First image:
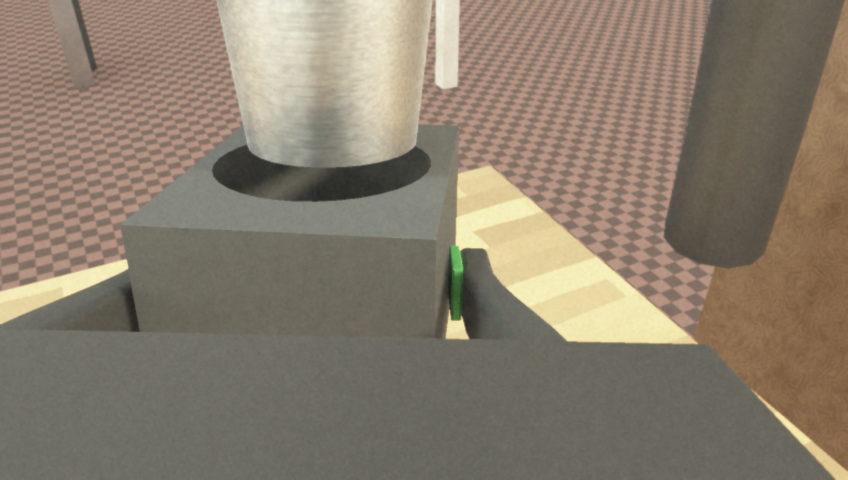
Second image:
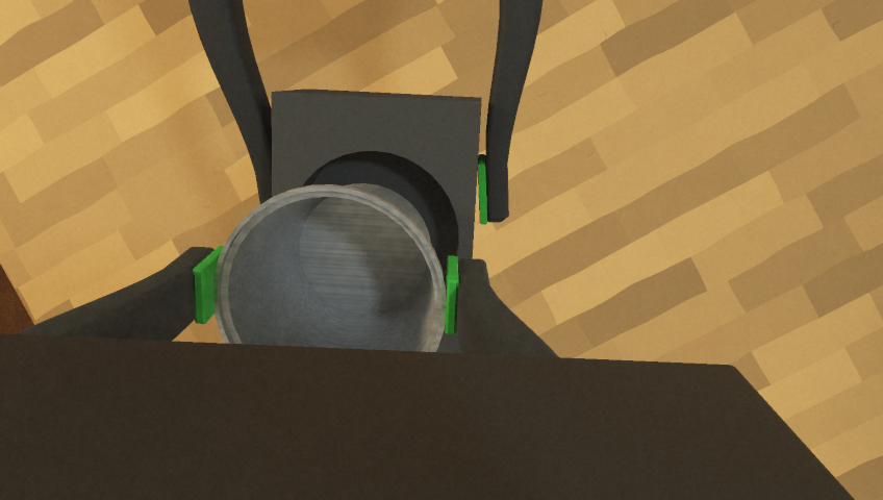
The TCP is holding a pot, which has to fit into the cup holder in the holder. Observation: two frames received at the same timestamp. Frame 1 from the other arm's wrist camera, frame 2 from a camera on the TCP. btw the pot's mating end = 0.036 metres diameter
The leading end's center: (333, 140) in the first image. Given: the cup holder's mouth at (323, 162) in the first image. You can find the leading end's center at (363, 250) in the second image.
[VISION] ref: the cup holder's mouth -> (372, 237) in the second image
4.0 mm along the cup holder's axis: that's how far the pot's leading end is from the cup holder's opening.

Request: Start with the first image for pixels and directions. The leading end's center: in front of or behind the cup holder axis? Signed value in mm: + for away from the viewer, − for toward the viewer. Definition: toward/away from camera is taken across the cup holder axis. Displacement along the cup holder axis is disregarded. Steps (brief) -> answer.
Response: The first image: leading end at (333, 140), cup holder at (323, 162)
The second image: leading end at (363, 250), cup holder at (372, 237)
Let g be the gap along the axis, d the offset away from the first image's camera, and s the offset to the right in the first image
s ≈ 2.3 mm
In the first image it looks 4.5 mm out along the axis: 0.95 g + 0.31 d = 4.5
In the second image it looks 0.1 mm across the axis (right is positive): 0.71 d - 0.7 s = 0.1
Solving: g = 4.0 mm, d = 2.4 mm
Answer: 2.4
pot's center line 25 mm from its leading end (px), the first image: (327, 21)
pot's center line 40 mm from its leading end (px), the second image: (334, 295)
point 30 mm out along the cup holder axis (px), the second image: (353, 265)
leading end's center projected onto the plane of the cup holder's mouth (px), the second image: (366, 247)
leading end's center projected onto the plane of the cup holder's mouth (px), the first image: (334, 158)
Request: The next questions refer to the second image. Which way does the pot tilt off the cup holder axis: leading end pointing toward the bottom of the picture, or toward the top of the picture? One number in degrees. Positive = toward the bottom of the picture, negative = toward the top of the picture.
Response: 0
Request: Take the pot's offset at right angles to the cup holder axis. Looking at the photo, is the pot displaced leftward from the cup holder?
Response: Yes
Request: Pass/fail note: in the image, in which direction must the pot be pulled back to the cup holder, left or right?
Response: Right
